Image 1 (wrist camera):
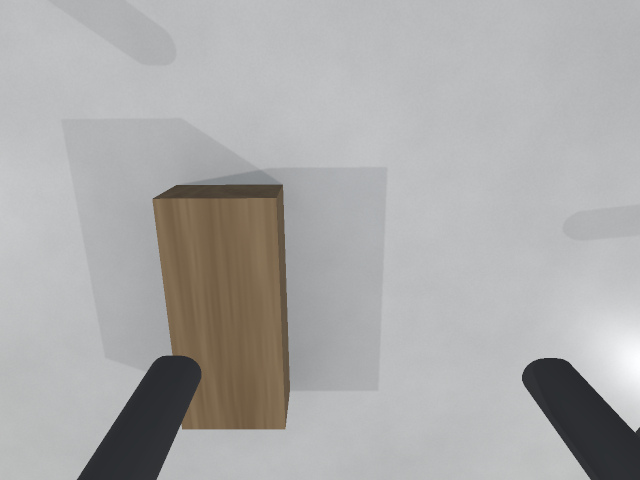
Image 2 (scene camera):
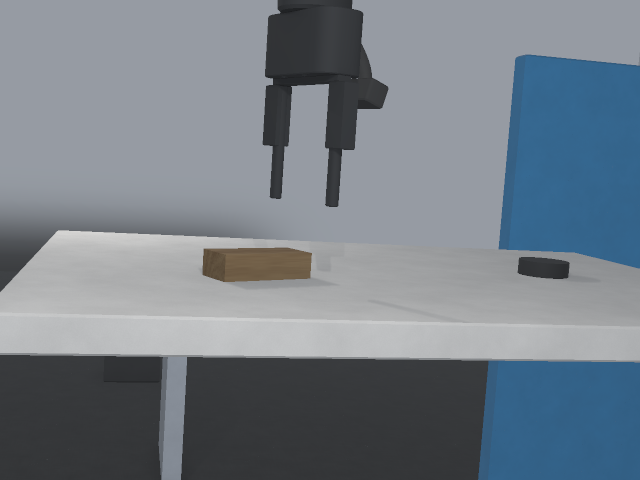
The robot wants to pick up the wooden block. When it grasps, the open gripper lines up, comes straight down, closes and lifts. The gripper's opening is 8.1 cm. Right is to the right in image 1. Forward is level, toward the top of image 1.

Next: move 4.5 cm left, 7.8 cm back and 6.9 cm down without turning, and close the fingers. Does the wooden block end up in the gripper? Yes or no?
No
